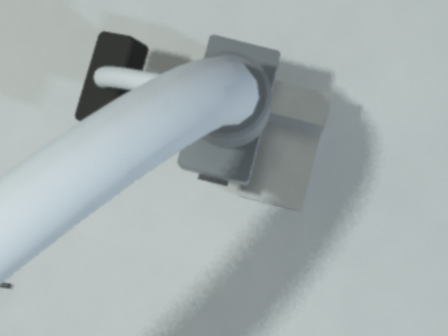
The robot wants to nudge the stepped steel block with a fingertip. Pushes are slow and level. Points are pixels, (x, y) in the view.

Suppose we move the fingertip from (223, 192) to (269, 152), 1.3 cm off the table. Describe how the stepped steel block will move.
It slides, and turns counterclockwise by about 15° (seen from above).
